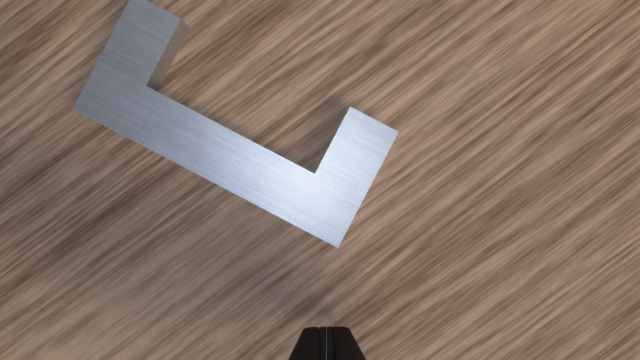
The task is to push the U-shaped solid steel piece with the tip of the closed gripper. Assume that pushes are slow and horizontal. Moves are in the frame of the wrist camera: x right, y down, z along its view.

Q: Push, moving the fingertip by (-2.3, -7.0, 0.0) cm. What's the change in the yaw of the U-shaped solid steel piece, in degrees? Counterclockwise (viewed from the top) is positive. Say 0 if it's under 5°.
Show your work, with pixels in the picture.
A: The push goes from (326, 330) to (271, 160).
In the picture, it goes mostly up.
The center of mass is at (230, 136).
The push's line passes right of the center of mass.
Pushing up, right of the center of mass, turns it counterclockwise.
Answer: 17
